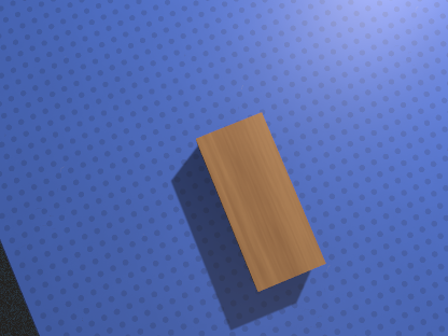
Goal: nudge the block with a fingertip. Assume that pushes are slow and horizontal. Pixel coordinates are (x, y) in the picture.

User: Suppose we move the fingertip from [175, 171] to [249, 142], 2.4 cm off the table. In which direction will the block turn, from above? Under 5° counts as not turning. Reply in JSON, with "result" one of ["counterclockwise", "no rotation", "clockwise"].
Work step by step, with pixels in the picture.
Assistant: In the picture, it goes mostly right.
The center of mass is at [258, 201].
The push's line passes above the center of mass.
Pushing right, above the center of mass, turns it clockwise.
Answer: {"result": "clockwise"}
